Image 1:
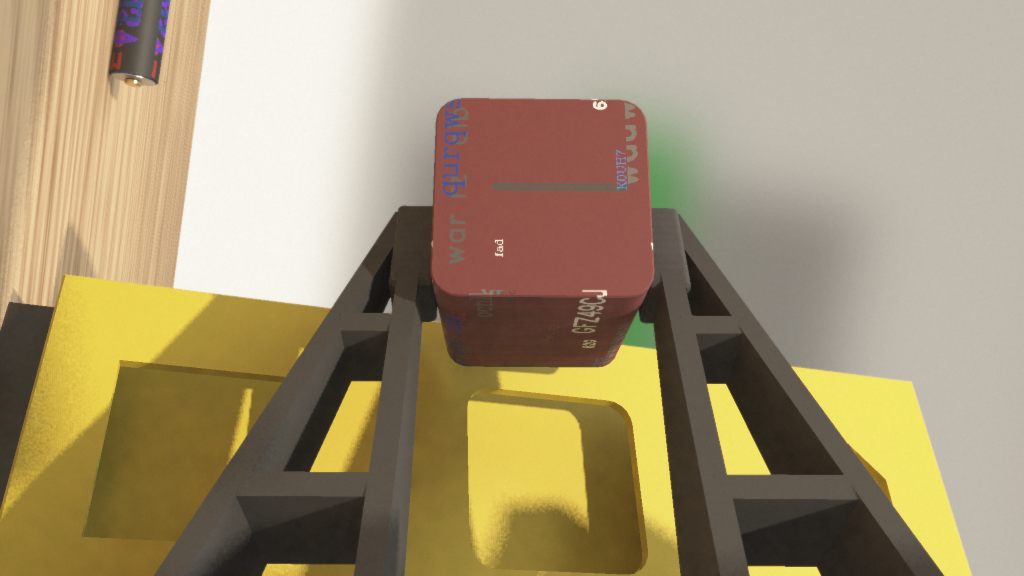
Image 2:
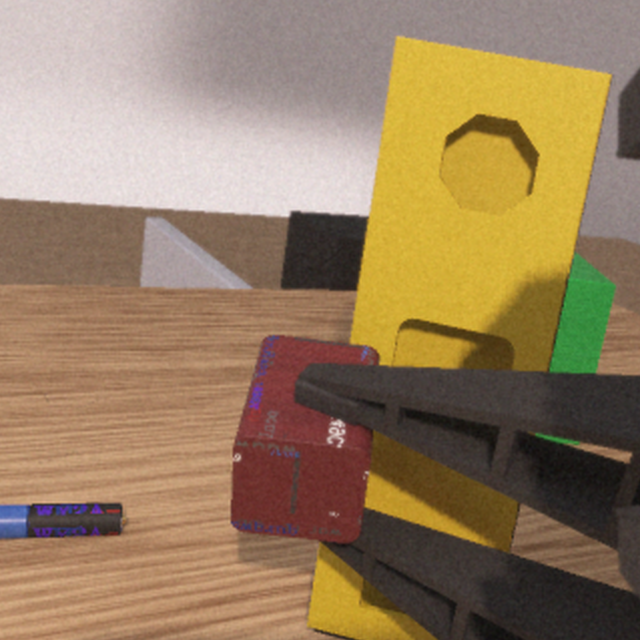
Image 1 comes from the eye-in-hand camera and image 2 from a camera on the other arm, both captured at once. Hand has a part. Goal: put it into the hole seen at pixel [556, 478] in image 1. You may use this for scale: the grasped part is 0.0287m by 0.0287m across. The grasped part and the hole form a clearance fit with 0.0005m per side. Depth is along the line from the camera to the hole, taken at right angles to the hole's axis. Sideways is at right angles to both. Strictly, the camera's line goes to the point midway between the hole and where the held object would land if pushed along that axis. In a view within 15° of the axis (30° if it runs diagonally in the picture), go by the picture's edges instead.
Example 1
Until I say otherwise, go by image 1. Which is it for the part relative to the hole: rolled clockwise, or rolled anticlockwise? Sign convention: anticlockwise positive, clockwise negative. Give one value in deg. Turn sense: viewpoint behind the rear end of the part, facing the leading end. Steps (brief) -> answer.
Across its leading end, its midline runs from (448, 285) to (615, 286)
Matched to the hole, that would run from (448, 285) to (615, 285)
So it's rolled about 0°
Answer: 0
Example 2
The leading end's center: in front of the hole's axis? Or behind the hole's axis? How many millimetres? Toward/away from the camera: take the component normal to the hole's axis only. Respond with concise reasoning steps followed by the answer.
Image 1: leading end at (532, 285), hole at (556, 478)
Image 2: leading end at (317, 386), hole at (448, 384)
Let g be the gap along the axis, d the offset away from image 1's camera, and s the offset to the right in image 1
s ≈ -23.3 mm
In image 1 it looks 18.9 mm out along the axis: 0.49 g + 0.86 d + 0.14 s = 18.9
In image 2 it looks -27.9 mm across the axis (right is positive): -0.94 d + 0.34 s = -27.9
Solving: g = 7.9 mm, d = 21.3 mm
Answer: 21.3 mm behind
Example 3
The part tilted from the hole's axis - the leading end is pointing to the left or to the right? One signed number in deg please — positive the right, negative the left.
6
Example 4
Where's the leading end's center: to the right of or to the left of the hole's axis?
Left
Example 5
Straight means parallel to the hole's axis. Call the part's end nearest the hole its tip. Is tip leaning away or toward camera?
away
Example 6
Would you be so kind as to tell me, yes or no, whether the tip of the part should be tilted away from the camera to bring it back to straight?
No
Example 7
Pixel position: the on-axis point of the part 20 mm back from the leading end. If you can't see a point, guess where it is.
(536, 242)
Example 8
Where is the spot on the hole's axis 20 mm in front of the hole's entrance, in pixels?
(606, 431)
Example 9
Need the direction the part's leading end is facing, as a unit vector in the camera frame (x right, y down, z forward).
[-0.01, 0.33, 0.95]
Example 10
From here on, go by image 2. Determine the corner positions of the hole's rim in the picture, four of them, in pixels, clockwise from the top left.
(400, 315), (517, 340), (495, 451), (381, 425)
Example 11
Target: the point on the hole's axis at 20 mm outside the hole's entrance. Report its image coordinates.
(433, 409)
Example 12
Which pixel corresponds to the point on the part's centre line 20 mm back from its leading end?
(308, 439)
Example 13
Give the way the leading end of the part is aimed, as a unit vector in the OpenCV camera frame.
[-0.01, -0.56, 0.83]
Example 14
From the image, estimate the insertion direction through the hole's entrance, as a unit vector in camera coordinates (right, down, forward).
[0.17, -0.24, 0.95]
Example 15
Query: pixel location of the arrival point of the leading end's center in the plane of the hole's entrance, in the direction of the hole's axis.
(326, 377)
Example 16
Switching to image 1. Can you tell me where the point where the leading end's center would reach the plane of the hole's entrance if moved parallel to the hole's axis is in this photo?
(517, 308)
